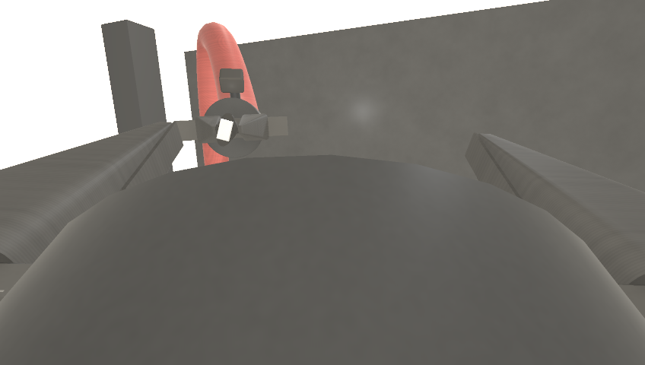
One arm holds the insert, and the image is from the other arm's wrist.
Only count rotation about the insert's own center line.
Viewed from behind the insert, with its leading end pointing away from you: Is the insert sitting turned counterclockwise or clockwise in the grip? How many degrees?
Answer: counterclockwise, 18°
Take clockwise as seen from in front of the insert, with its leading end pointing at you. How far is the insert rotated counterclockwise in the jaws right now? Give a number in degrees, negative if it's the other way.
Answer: -18
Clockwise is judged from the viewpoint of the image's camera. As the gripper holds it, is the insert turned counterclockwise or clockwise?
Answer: clockwise
